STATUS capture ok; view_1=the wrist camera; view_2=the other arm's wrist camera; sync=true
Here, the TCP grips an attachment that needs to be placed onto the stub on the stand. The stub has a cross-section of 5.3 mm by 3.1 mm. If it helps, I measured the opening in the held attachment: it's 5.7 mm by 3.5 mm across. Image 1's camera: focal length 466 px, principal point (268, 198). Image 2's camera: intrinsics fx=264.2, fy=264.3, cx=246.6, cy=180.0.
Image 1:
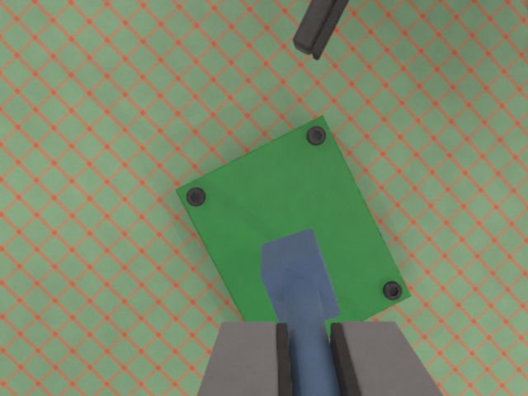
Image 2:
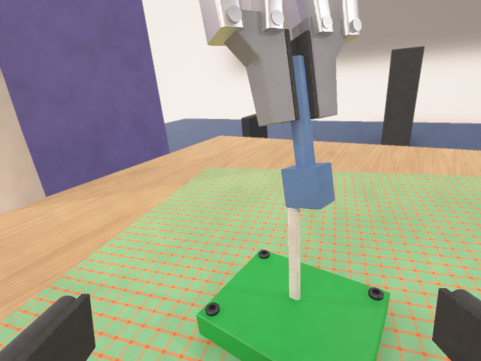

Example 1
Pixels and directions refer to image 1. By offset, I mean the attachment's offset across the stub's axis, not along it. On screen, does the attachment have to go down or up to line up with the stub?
Down

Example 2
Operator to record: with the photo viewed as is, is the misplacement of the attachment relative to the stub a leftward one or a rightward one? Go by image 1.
Leftward

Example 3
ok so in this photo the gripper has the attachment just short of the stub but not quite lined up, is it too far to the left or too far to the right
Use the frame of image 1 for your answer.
too far to the left

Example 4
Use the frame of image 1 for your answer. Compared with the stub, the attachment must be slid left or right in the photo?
Right

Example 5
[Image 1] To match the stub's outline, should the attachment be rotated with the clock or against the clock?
against

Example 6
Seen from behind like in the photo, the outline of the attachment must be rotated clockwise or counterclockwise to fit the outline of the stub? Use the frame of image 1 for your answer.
counterclockwise

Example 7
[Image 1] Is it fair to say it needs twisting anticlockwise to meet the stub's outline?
Yes

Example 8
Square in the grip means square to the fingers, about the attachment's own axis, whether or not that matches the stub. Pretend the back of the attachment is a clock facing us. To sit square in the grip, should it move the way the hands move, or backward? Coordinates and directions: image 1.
It should move the way the hands move, 20°.

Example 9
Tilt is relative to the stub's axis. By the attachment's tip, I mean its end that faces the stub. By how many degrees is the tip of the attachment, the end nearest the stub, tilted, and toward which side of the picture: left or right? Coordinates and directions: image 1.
2° to the right

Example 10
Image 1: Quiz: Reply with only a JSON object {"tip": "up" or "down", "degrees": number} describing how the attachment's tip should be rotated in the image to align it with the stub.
{"tip": "down", "degrees": 13}

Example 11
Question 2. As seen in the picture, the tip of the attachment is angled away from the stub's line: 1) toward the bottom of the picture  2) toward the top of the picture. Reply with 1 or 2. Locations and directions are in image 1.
2
